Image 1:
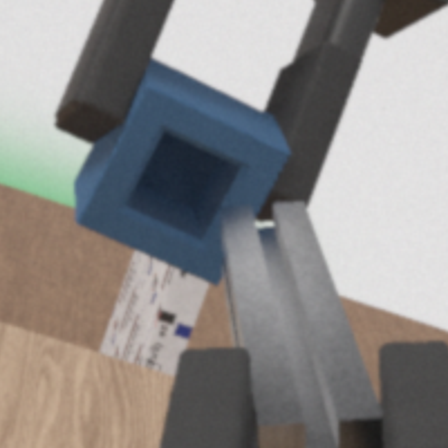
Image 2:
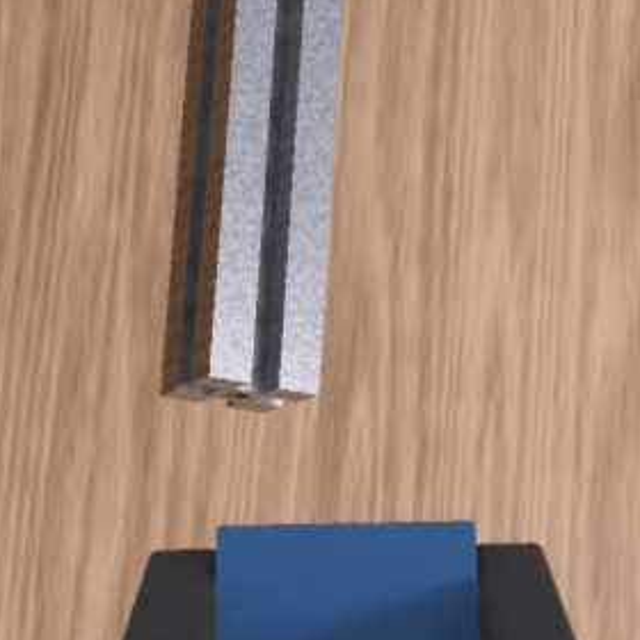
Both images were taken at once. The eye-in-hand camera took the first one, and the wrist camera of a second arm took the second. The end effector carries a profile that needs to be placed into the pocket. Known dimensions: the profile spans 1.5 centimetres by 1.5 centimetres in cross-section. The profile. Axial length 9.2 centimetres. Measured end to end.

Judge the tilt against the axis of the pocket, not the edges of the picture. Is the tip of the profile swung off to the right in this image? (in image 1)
Yes.
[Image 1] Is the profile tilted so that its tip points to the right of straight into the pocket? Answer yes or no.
yes
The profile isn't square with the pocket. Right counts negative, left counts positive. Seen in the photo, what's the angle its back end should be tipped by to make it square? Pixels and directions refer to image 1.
-2°
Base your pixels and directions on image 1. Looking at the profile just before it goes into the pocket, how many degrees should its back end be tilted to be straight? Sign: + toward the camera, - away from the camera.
-4°
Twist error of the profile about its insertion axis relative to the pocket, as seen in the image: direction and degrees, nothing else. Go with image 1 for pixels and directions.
counterclockwise 30°
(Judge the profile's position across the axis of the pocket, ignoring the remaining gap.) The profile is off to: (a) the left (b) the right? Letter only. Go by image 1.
b
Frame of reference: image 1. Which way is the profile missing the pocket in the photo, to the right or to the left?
It's missing it to the right.
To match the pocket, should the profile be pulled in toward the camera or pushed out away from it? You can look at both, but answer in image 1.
Pulled in
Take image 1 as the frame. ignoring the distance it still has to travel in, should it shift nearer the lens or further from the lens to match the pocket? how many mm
nearer the lens, 8 mm
